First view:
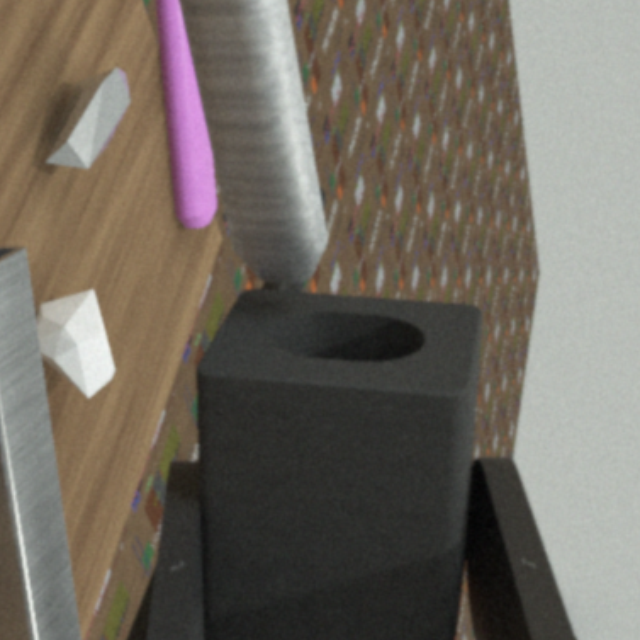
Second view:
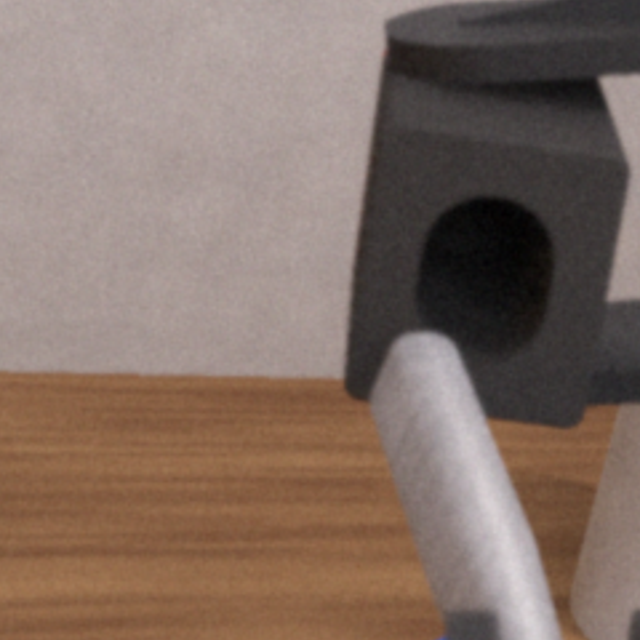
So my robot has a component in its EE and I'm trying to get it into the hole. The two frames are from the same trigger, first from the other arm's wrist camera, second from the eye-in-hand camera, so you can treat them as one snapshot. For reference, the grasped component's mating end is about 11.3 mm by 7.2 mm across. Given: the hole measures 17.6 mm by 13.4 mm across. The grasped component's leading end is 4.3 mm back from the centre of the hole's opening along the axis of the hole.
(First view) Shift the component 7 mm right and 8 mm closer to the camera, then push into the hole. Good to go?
No. Swing the component's rear end 10 degrees right and 10 degrees farther from the camera, pivoting on its leading end. Turn it 13 degrees counterclockwise, as seen from its rear end. Then make that move, and slide it straight in.
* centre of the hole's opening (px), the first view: x=346, y=335
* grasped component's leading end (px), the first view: x=285, y=273
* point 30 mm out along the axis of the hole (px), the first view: x=353, y=65
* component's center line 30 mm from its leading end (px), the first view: x=237, y=25
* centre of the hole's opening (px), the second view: x=484, y=281
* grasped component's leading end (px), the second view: x=406, y=363
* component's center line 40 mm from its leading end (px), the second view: x=492, y=594
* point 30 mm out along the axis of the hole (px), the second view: x=495, y=387
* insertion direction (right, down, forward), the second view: [-0.03, -0.41, 0.91]
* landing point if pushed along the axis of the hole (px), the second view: x=407, y=348
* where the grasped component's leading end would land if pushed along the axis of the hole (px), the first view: x=285, y=308
